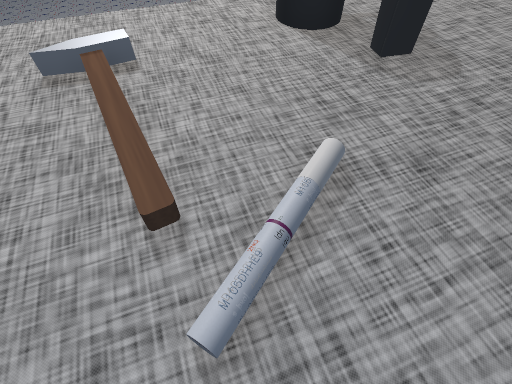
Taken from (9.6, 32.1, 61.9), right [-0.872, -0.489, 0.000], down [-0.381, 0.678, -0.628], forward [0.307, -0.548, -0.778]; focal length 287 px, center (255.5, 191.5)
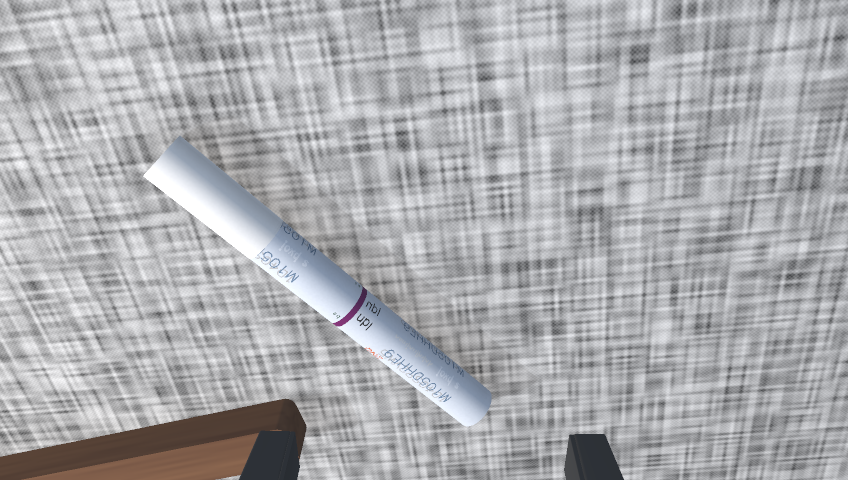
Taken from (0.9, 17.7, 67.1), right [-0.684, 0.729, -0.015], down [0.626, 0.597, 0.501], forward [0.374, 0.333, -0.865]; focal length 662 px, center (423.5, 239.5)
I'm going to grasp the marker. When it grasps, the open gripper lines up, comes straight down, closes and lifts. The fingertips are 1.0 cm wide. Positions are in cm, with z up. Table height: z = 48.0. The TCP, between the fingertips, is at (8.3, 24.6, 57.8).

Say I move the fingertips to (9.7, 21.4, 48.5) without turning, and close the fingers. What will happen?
A finger hits the marker on the way in.
